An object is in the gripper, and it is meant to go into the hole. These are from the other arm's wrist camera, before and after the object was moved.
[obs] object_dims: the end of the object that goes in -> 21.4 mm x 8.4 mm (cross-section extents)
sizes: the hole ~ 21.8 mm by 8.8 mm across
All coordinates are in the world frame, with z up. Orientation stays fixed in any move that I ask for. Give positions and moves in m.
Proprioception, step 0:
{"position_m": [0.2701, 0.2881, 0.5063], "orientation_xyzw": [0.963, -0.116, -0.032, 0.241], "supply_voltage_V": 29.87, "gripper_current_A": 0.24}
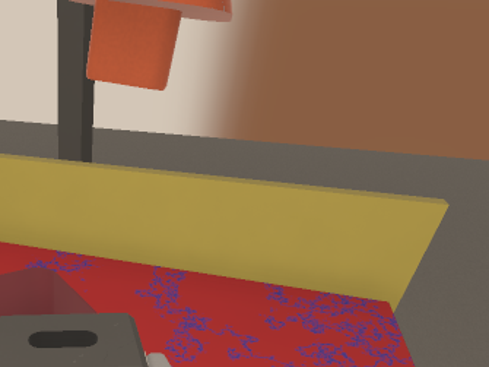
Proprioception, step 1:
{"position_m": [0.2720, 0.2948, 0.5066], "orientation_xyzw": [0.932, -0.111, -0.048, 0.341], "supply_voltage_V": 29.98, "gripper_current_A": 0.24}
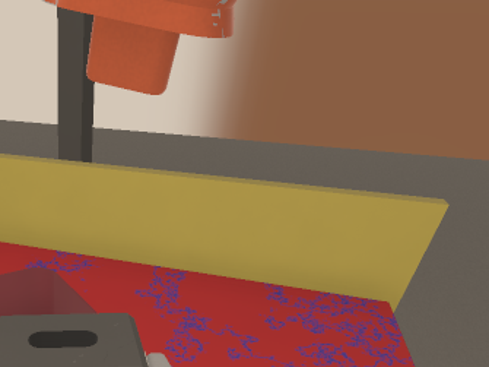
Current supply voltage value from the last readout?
29.98 V
